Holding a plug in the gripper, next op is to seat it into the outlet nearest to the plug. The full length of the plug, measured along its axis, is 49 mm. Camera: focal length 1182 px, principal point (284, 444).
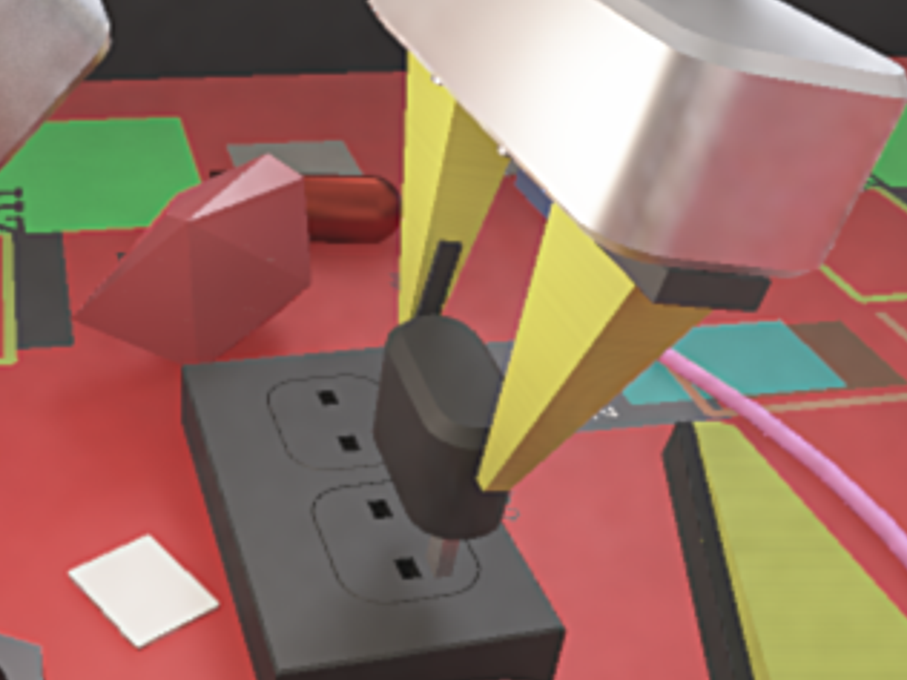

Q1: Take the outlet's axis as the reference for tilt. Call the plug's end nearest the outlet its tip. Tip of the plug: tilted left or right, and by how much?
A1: Left by 2.1°
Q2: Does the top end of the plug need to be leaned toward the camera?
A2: No
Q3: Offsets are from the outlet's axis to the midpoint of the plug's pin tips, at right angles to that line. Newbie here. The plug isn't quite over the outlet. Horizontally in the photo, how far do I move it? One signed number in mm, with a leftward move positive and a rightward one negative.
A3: +6.8 mm
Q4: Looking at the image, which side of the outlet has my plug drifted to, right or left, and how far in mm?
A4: Right, 6.8 mm
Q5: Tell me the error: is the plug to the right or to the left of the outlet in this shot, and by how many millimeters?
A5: To the right, 6.8 millimeters
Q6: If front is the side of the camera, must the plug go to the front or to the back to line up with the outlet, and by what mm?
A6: To the back, 5.7 mm.
